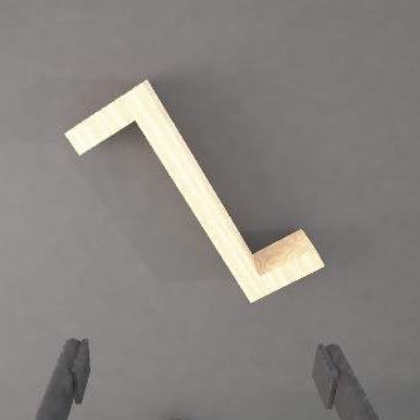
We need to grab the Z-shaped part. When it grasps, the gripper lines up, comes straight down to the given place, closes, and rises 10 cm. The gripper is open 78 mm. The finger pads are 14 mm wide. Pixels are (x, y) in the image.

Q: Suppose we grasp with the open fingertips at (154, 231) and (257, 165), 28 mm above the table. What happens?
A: It's held firmly, and lifts cleanly.
